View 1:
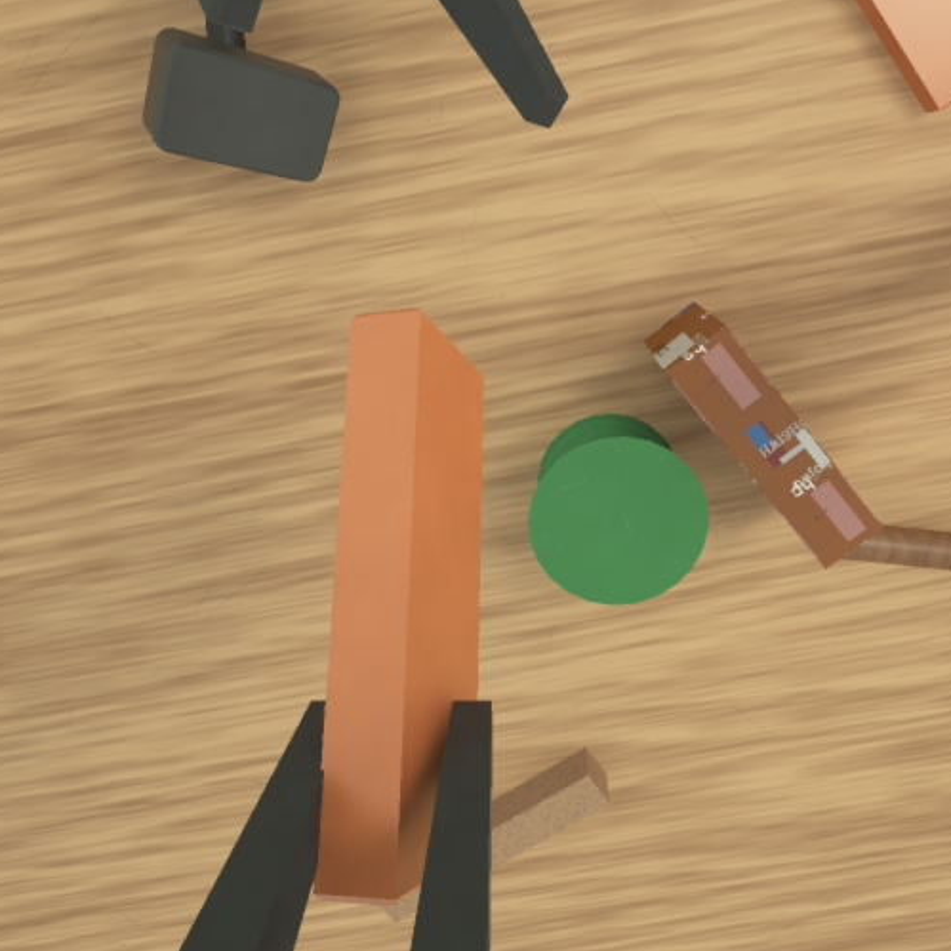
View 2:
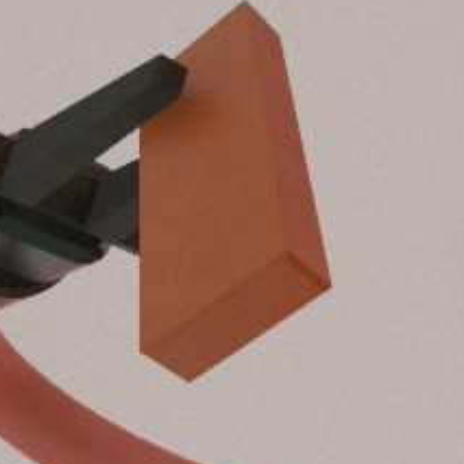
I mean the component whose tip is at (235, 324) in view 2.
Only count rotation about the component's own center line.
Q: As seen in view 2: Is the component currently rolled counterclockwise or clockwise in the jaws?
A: clockwise

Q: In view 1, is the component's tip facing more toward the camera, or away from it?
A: away

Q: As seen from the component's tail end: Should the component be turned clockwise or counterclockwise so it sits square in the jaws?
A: clockwise

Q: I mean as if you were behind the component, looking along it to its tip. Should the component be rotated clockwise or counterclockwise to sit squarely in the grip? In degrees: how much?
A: clockwise, 14°
